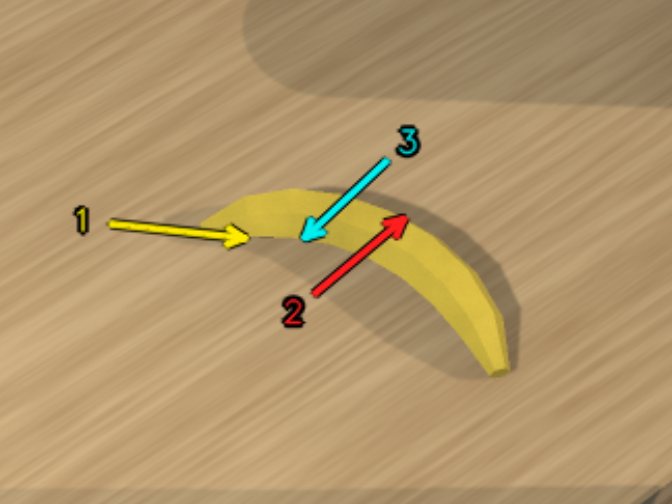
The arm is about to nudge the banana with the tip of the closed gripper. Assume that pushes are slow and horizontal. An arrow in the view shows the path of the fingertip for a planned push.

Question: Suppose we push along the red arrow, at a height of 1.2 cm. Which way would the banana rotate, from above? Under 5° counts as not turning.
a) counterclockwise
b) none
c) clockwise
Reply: c
